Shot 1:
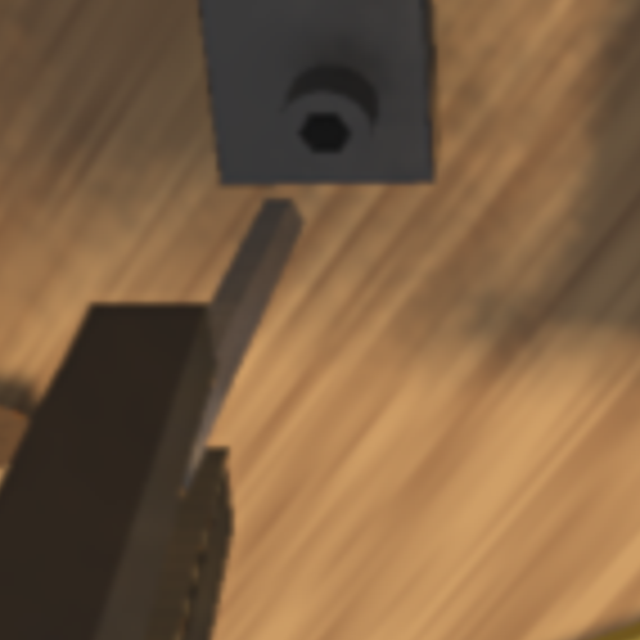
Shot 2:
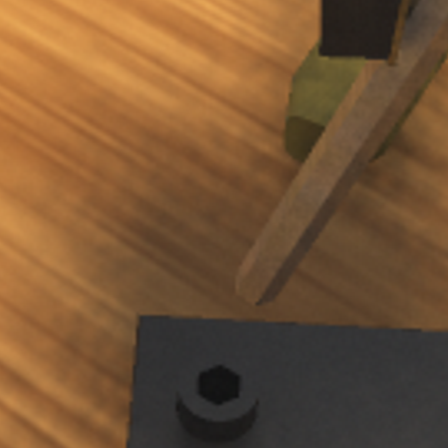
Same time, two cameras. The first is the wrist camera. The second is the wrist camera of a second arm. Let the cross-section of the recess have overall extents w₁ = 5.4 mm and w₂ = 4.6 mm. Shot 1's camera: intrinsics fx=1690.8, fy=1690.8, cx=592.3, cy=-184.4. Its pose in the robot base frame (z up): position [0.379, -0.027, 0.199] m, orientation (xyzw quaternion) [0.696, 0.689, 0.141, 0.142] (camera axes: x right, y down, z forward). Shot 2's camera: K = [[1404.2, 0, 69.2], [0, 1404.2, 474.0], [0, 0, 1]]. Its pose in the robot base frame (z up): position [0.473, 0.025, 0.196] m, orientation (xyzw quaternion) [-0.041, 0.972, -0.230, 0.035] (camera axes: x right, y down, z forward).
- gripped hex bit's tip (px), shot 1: [279, 220]
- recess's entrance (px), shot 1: [325, 133]
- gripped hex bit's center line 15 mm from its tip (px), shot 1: [245, 290]
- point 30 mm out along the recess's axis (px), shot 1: [270, 345]
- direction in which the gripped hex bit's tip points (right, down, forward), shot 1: [-0.01, -0.12, 0.99]
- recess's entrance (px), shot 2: [218, 385]
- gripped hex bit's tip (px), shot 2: [254, 288]
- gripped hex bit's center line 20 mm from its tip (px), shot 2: [332, 167]
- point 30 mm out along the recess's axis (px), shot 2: [233, 218]
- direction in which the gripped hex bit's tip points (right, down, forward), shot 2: [-0.23, 0.41, 0.89]
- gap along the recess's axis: 17 mm
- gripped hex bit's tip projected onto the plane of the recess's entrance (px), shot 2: [243, 377]
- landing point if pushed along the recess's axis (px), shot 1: [310, 109]

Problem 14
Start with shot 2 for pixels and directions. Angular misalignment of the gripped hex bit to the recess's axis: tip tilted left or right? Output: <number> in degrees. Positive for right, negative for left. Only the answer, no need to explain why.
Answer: -16

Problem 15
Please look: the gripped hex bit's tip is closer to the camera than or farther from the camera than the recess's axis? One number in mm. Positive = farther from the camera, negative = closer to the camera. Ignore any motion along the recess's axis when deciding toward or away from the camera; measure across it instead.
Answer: 1

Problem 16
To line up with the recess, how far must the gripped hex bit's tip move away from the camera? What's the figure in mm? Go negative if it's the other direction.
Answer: -1
